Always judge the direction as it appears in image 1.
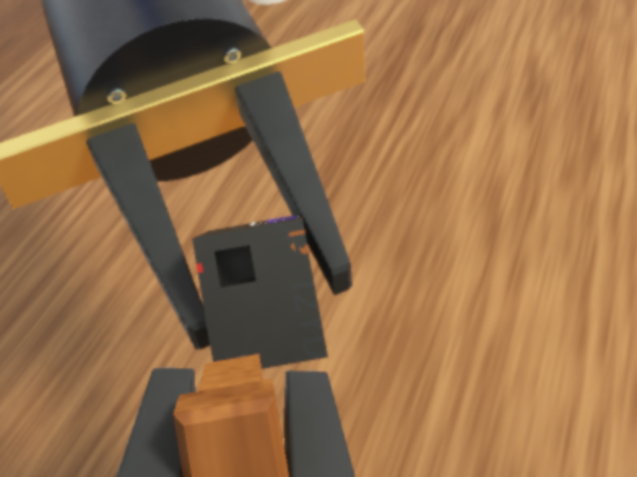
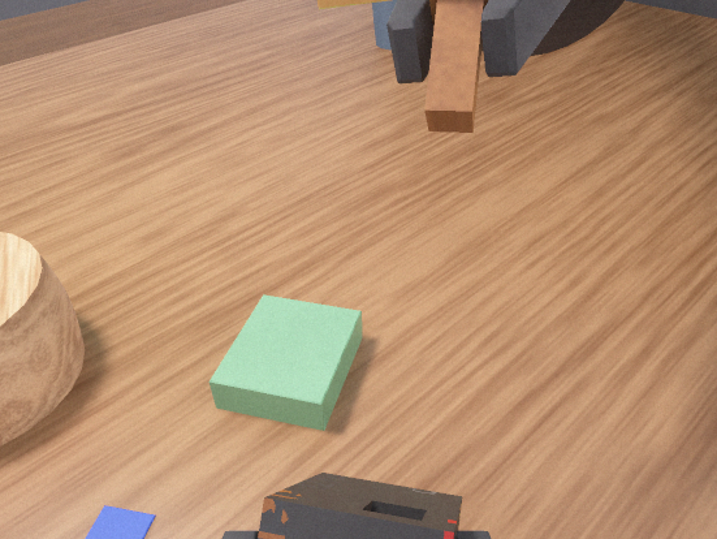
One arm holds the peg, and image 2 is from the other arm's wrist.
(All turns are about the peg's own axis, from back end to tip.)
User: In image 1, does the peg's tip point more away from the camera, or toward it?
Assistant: away
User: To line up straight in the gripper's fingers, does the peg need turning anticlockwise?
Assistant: no
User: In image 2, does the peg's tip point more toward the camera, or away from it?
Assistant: toward
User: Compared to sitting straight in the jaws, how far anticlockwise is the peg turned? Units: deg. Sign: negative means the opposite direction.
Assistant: 10.7
